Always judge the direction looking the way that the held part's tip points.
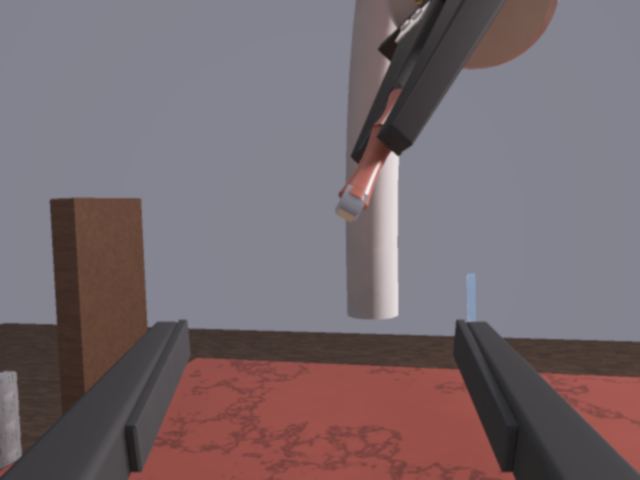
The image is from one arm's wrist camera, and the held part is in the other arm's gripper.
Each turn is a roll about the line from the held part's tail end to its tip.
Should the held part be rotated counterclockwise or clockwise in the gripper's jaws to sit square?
Counterclockwise
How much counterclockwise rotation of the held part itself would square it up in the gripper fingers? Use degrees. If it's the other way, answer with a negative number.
16
